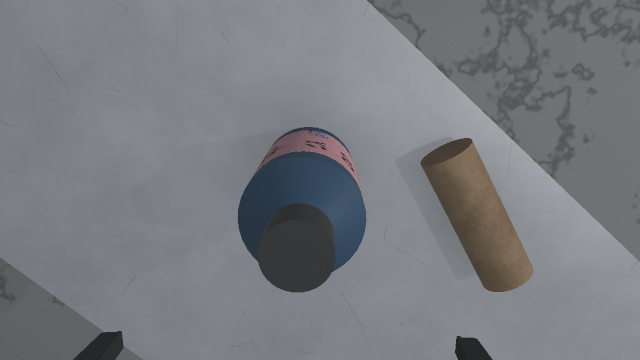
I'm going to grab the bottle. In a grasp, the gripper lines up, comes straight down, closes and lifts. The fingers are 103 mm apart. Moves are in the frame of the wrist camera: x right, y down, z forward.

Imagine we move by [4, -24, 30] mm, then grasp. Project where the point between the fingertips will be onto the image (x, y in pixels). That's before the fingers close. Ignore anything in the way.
[303, 249]

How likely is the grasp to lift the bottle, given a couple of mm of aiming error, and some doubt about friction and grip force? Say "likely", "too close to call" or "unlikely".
likely
